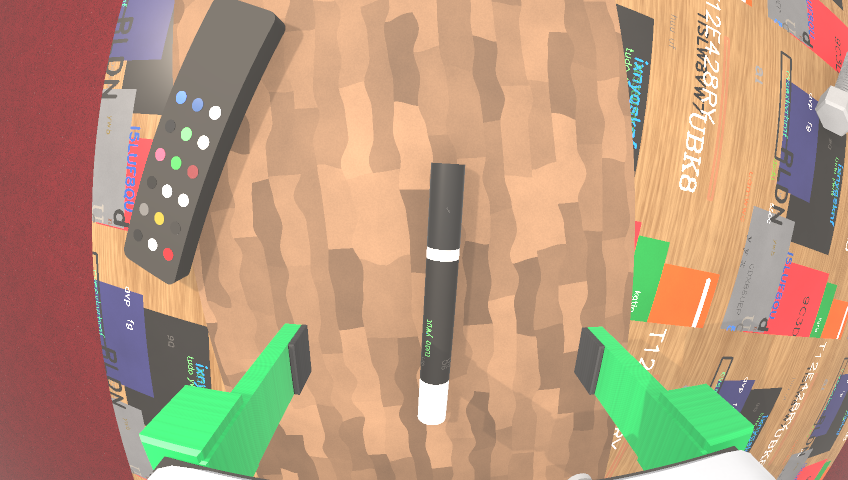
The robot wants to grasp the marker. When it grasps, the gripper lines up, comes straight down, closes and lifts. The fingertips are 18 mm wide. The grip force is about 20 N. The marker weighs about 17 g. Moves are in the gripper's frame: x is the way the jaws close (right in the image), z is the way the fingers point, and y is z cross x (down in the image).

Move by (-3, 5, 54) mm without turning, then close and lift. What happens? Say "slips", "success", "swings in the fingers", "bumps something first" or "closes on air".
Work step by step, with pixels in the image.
Open fingertips: (333, 307) and (530, 310)
Their height above the table: 21 mm
Way in: clear.
Between the pads: nothing. They close 5 mm short of it.
Answer: closes on air

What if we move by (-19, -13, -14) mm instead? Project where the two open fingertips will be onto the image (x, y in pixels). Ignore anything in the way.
(240, 325) and (544, 334)

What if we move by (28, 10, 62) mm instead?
(399, 312) and (581, 312)

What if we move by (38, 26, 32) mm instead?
(417, 371) and (615, 364)

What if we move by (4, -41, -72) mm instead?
(192, 319) and (758, 316)
